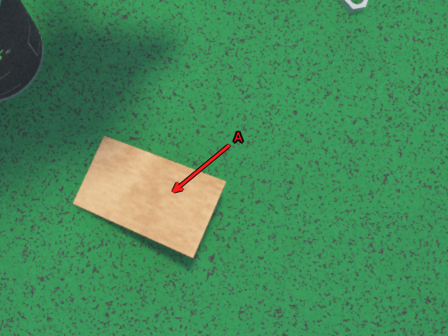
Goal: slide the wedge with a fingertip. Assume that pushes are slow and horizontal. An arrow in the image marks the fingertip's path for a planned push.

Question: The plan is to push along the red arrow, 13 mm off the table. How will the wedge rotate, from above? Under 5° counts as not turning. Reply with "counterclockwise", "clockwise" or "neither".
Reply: neither
